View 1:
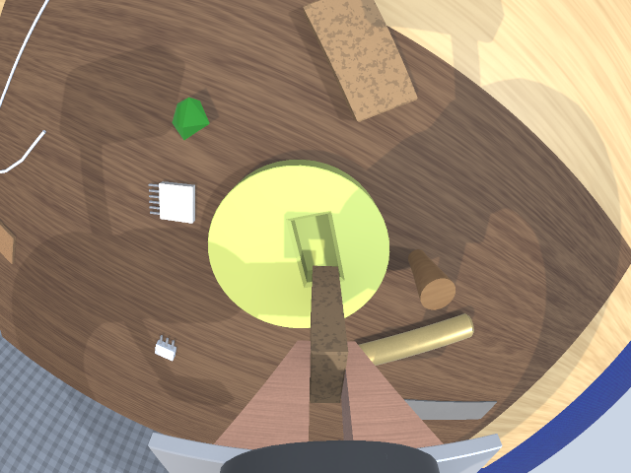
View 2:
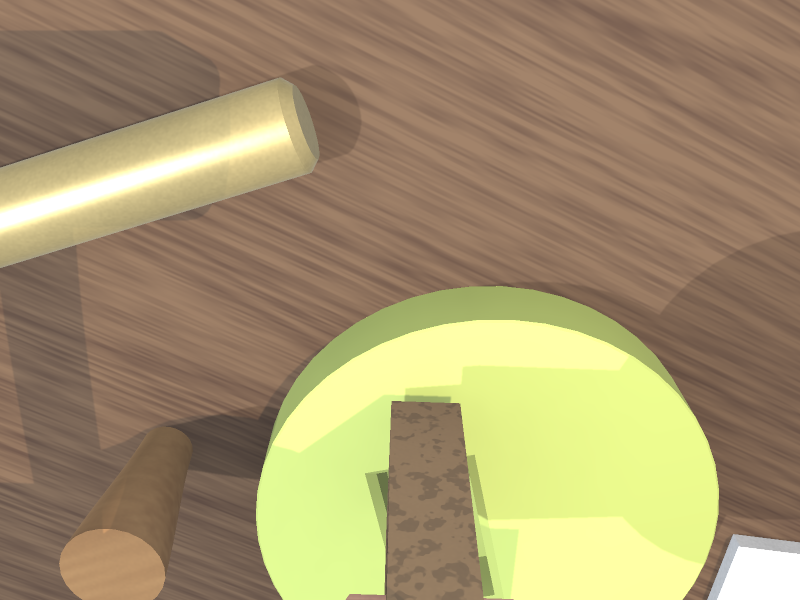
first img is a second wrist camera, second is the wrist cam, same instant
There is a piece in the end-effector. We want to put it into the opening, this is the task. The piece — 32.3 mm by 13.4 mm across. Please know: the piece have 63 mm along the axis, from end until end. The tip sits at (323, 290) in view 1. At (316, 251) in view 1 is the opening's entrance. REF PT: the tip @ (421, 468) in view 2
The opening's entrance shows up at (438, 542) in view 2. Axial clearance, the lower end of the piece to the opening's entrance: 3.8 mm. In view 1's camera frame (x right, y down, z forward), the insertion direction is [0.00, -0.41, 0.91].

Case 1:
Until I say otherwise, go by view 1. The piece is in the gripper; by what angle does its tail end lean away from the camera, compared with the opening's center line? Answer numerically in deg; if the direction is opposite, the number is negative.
0
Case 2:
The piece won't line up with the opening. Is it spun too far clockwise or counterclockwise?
It's spun 14° too far clockwise.
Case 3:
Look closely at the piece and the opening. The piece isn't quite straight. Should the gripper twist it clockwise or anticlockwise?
anticlockwise
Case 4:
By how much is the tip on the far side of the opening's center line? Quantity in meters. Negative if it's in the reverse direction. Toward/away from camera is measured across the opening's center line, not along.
0.0223
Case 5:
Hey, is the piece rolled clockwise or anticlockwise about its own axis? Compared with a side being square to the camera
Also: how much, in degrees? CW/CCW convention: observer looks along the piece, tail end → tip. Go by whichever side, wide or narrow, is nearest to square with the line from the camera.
Clockwise, 5°
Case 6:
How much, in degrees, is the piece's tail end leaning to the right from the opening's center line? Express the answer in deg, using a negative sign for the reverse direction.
0
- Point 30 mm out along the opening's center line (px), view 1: (316, 282)
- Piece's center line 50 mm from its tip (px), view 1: (326, 356)
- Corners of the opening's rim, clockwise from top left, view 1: (290, 222), (327, 215), (340, 278), (306, 284)
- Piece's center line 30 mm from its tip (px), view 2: (425, 573)
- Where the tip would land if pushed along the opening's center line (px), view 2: (421, 457)
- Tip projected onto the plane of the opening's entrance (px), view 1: (323, 286)
